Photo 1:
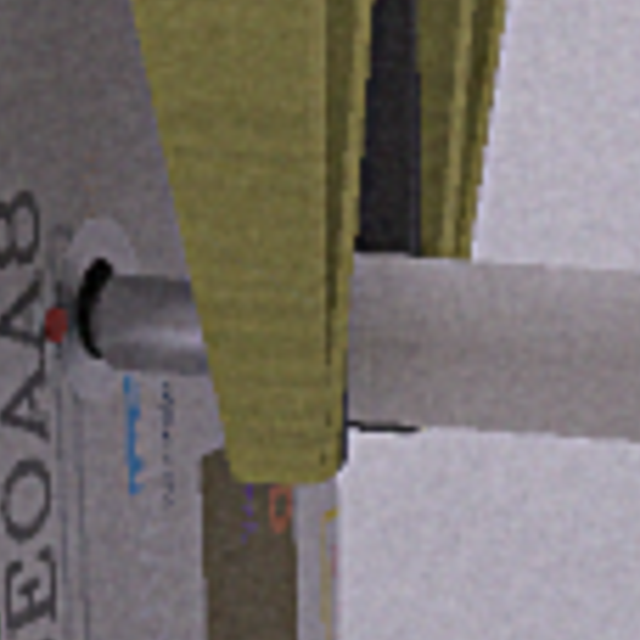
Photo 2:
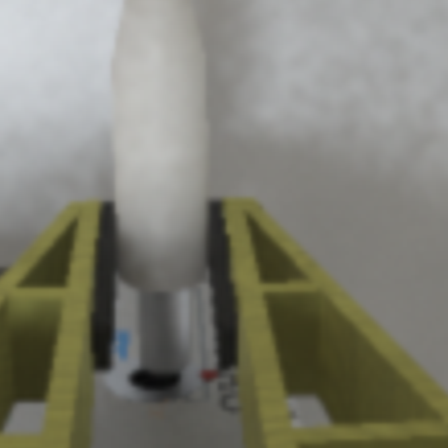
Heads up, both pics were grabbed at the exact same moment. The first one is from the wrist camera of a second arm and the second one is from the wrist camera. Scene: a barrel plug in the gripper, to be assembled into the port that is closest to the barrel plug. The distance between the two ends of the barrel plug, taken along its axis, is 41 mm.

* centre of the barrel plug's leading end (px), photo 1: (105, 321)
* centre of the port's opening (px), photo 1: (98, 308)
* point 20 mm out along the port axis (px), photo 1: (422, 330)
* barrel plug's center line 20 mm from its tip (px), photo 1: (432, 343)
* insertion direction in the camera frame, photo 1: [-0.96, -0.09, 0.27]
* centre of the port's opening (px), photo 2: (154, 378)
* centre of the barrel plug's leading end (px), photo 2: (165, 367)
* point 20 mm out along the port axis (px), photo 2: (150, 204)
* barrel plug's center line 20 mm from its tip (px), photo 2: (161, 193)
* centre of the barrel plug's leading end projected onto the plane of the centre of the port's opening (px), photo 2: (165, 376)
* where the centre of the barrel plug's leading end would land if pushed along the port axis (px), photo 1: (89, 320)
